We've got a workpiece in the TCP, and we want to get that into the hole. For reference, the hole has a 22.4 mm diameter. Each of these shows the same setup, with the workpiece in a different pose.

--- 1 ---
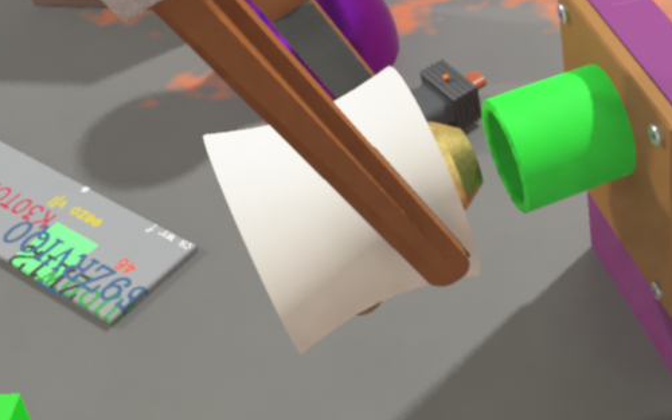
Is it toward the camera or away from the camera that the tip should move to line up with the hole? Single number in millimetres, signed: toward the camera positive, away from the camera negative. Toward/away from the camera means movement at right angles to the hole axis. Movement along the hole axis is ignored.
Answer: 2

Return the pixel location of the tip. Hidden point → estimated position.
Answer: [470, 156]

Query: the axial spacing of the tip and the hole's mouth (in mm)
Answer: 7 mm

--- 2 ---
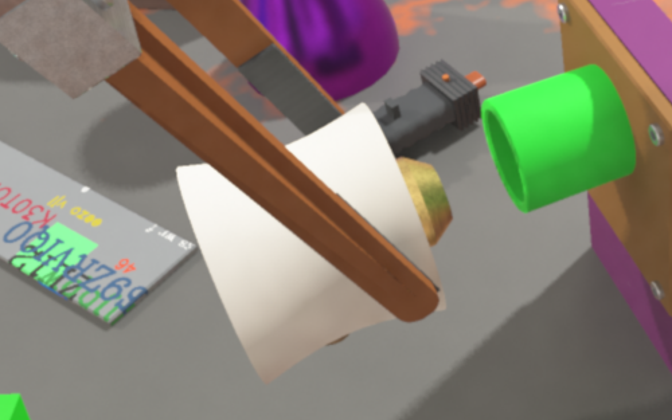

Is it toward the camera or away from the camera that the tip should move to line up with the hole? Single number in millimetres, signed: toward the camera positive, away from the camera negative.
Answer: 9

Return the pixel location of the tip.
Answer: [441, 192]

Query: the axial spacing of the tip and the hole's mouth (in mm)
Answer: 15 mm
